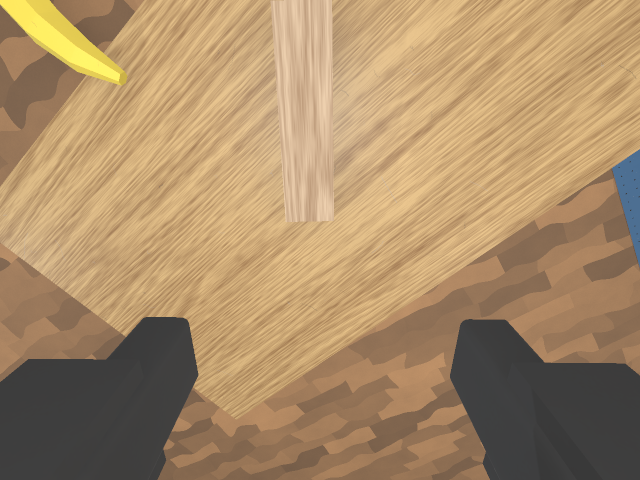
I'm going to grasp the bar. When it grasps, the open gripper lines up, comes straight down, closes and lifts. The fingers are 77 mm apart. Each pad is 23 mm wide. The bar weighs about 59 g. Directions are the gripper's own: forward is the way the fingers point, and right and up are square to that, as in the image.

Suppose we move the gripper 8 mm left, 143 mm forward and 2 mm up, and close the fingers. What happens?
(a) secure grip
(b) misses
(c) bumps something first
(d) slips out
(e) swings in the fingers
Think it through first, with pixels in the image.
Open fingertips: (259, 209) and (365, 210)
Their height above the table: 16 mm
Way in: clear.
The fingers overlap it by 6 mm from their tips.
Width at the pads: 34 mm
Once gripped, the pads press on it head-on.
Weight: about 59 g
Center of mass: (306, 123), 58 mm horizontally from the middle of where it's gripped
The pads can hold that.
Answer: a
